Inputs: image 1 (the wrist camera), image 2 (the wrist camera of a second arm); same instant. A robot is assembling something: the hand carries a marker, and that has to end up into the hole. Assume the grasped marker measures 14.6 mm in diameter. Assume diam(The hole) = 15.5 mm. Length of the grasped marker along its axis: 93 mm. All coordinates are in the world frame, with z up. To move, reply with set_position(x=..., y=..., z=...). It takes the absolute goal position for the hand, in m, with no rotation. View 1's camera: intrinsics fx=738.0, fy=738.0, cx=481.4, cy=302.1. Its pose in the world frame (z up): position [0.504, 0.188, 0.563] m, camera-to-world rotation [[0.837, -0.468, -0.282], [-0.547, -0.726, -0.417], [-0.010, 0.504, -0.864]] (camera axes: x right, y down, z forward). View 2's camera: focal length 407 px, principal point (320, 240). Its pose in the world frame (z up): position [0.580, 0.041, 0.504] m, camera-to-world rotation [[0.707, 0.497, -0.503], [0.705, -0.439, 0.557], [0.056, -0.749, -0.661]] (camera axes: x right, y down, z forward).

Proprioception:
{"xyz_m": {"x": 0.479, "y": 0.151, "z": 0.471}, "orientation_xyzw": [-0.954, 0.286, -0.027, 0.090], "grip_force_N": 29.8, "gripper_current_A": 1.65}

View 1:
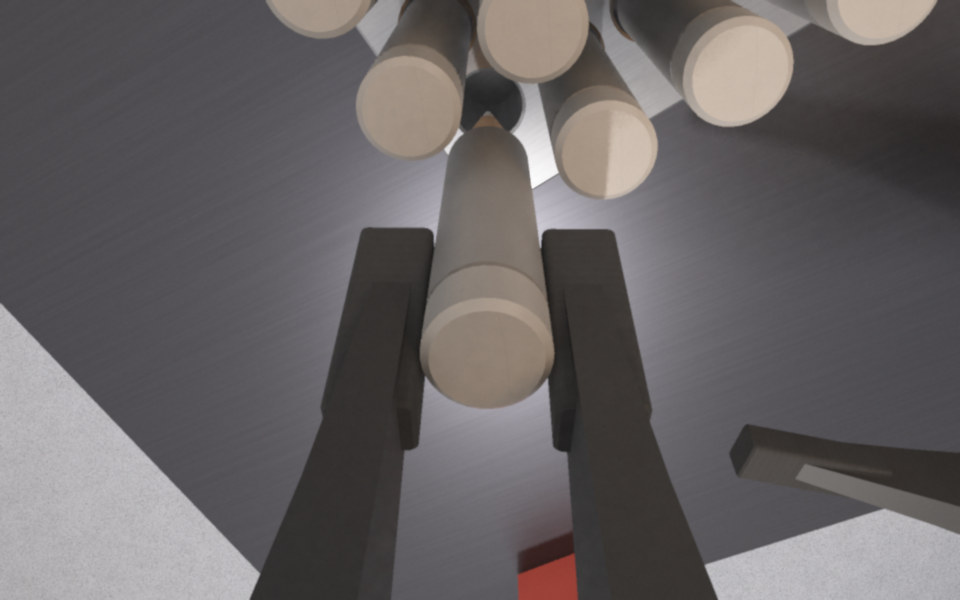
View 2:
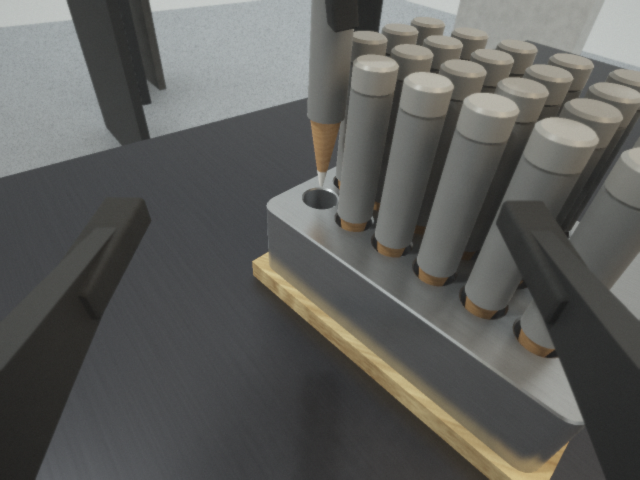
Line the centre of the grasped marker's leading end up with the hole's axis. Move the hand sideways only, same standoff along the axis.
set_position(x=0.479, y=0.151, z=0.471)

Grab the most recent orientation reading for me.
[-0.954, 0.286, -0.027, 0.090]
